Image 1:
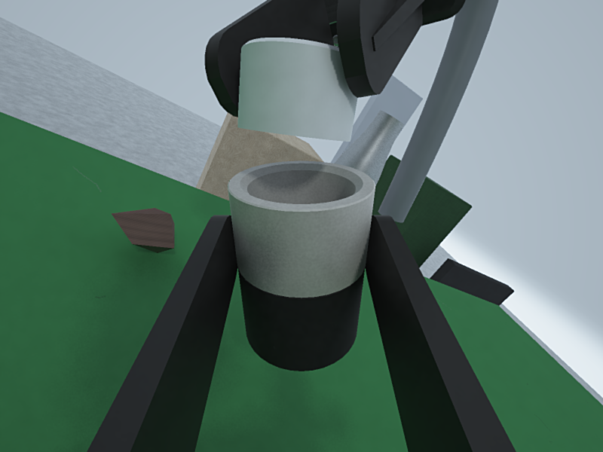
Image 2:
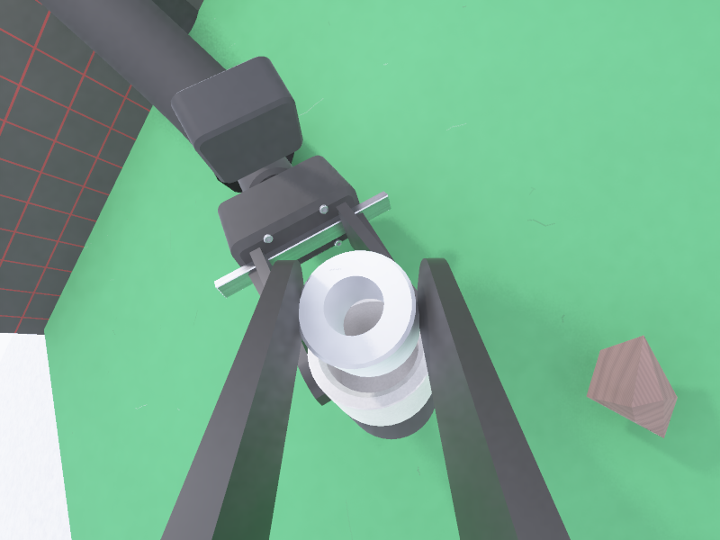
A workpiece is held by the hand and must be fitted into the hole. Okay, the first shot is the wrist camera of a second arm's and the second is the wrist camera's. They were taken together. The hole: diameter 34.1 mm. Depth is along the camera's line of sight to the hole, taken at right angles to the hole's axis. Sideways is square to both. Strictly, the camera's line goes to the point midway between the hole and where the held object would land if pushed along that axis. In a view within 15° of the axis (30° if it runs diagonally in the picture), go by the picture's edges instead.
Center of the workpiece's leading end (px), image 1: (294, 134)
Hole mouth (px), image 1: (301, 179)
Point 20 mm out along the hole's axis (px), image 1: (301, 111)
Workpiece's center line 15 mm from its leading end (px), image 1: (300, 77)
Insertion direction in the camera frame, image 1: [0.00, 0.88, 0.47]
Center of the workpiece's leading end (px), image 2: (368, 323)
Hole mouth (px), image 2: (369, 341)
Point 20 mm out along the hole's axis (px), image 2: (358, 316)
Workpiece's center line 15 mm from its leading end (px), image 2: (357, 310)
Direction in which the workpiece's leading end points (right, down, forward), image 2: [0.22, 0.38, 0.90]
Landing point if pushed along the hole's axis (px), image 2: (375, 340)
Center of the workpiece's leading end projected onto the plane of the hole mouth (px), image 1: (295, 179)

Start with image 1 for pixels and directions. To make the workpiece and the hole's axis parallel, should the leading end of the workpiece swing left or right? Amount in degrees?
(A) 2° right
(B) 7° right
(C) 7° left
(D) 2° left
B

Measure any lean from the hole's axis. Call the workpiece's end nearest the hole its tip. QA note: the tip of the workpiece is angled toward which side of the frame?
Left

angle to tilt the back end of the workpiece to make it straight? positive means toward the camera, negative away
+9°

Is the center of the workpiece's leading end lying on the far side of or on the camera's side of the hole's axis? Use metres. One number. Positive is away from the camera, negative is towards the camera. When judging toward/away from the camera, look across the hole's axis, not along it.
0.0008

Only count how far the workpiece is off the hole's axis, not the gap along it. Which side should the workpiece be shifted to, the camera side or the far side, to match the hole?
The camera side, 0.8 mm.

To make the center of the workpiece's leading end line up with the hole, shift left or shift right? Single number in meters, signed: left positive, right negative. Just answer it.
-0.0020

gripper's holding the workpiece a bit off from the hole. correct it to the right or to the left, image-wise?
to the right
